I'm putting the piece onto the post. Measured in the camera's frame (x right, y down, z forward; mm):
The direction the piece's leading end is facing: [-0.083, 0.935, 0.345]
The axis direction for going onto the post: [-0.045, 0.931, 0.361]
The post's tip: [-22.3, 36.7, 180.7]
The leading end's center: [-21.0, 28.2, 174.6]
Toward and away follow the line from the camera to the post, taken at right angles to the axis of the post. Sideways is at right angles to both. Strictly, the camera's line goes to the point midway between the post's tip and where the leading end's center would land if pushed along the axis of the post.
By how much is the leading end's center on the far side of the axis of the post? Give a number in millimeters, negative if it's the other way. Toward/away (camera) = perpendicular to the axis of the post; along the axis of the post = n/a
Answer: -2.7
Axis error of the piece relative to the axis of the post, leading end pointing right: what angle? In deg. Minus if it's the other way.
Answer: -2
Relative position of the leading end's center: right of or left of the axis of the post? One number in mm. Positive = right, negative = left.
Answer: +0.5
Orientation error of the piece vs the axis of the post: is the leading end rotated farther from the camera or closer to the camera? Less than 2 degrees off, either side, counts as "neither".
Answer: neither
